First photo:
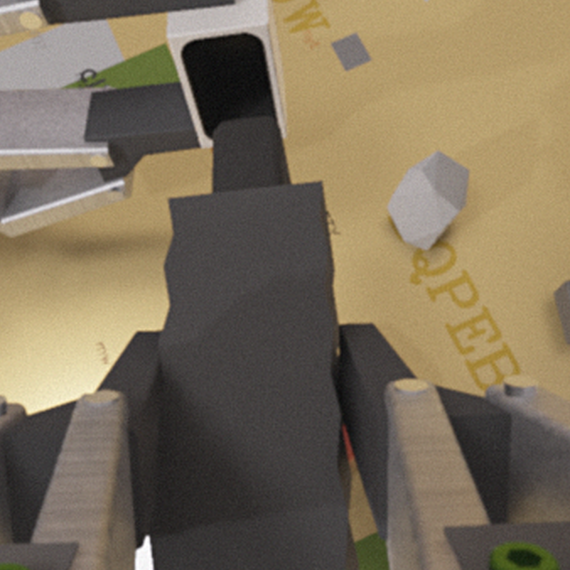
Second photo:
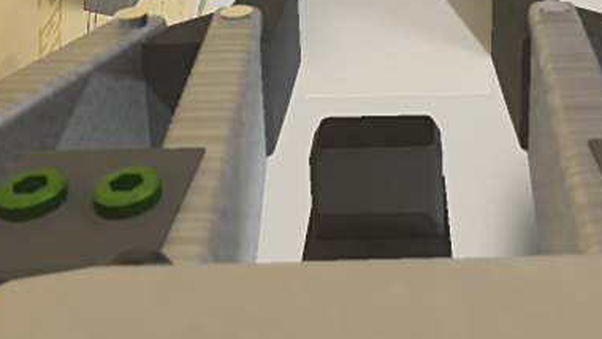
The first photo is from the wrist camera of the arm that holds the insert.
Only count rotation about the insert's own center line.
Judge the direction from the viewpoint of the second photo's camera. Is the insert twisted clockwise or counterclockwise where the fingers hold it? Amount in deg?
8° clockwise
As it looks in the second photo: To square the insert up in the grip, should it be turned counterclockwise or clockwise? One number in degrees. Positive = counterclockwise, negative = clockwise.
8
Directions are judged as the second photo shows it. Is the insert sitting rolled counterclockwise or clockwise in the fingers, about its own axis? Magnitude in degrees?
8° clockwise
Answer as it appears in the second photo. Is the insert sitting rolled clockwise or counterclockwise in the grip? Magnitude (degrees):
8° clockwise
